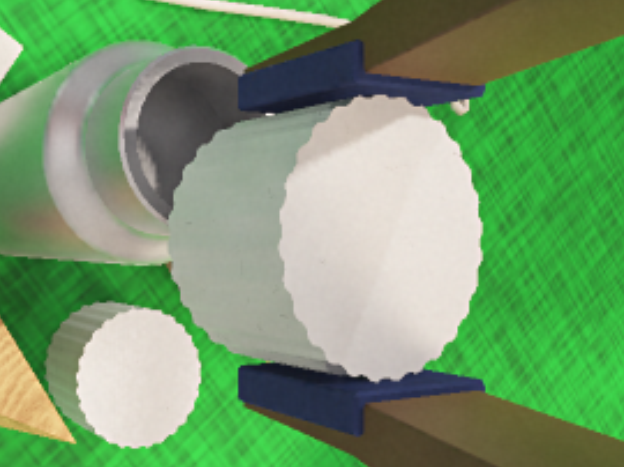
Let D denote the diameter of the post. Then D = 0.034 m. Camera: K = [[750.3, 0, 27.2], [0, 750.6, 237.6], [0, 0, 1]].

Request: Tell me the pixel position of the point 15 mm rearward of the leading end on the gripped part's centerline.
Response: (335, 238)

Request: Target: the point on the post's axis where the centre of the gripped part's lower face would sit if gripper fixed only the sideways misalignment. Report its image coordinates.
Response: (234, 133)

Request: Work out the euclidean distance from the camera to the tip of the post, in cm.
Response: 13.9 cm

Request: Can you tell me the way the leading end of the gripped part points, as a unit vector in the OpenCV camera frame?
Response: [-0.42, 0.01, 0.91]

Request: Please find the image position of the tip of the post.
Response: (205, 140)

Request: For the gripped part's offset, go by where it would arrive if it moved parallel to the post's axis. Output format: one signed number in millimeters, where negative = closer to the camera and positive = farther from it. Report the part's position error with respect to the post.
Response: 4.4

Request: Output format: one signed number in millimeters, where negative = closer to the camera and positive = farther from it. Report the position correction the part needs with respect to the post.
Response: -4.4

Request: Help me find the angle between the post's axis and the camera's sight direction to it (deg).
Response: 34°

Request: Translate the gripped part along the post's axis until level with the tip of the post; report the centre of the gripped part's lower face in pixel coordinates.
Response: (235, 238)

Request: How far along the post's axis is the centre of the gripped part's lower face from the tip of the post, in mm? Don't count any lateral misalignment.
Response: 8.4 mm

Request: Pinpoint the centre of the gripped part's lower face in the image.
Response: (265, 238)

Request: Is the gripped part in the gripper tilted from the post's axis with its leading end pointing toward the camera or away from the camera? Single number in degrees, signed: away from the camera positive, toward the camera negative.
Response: -5

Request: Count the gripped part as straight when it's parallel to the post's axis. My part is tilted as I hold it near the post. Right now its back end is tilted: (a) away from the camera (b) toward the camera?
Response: a
